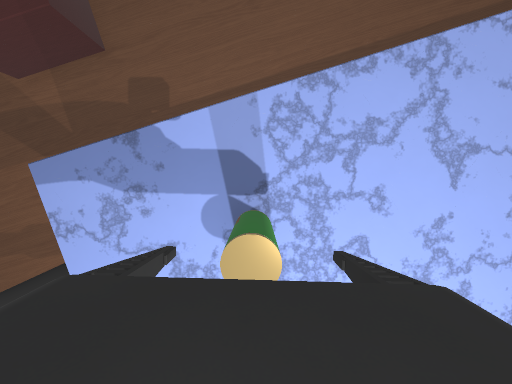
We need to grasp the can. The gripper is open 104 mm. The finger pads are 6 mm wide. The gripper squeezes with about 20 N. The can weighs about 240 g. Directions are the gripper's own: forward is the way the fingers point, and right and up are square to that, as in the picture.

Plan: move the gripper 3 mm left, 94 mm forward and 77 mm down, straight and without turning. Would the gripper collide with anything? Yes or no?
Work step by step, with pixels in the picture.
Path of the gripper's tip: (254, 253) to (251, 292)
Height above the table: 175 mm to 81 mm
Nothing is in the way.
Answer: No

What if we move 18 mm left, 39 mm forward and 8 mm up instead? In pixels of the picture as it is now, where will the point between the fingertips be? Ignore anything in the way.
(233, 226)

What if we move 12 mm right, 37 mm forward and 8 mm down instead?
(269, 247)
